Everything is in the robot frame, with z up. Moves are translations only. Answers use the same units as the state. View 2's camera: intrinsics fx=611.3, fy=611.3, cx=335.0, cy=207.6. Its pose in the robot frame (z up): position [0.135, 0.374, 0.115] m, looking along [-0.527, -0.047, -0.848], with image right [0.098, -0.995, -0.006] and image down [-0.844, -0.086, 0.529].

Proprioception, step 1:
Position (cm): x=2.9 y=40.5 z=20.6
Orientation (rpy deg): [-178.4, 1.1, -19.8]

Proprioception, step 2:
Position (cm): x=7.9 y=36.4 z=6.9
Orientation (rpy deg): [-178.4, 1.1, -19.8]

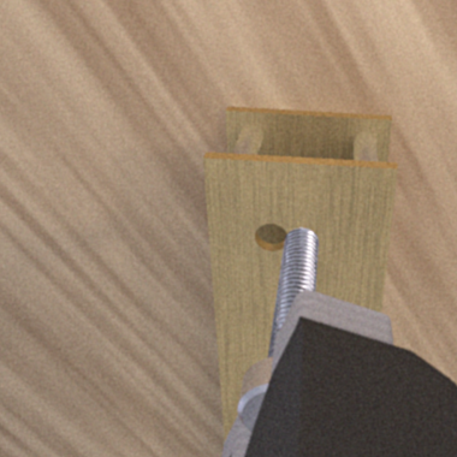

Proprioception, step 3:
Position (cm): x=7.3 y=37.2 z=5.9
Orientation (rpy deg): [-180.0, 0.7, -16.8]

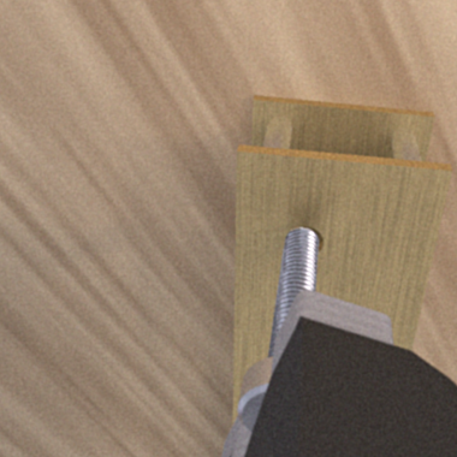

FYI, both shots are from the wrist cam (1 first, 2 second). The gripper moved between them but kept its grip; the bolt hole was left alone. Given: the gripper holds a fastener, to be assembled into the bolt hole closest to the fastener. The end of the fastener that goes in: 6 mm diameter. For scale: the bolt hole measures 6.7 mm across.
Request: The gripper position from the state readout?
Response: x=7.3 y=37.2 z=5.9
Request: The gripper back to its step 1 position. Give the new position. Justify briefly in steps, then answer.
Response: Now at x=7.3 y=37.2 z=5.9
Move by x=-4.4 y=3.3 z=14.7
x: 7.3 - 4.4 = 2.9
y: 37.2 + 3.3 = 40.5
z: 5.9 + 14.7 = 20.6
Answer: x=2.9 y=40.5 z=20.6
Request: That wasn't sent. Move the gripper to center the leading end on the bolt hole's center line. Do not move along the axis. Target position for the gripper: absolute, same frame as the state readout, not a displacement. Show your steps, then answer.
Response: Now at x=7.3 y=37.2 z=5.9
Move by x=-0.2 y=-0.1 z=0.0
x: 7.3 - 0.2 = 7.1
y: 37.2 - 0.1 = 37.1
z: 5.9 + 0.0 = 5.9
Answer: x=7.1 y=37.1 z=5.9
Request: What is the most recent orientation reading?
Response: [-180.0, 0.7, -16.8]
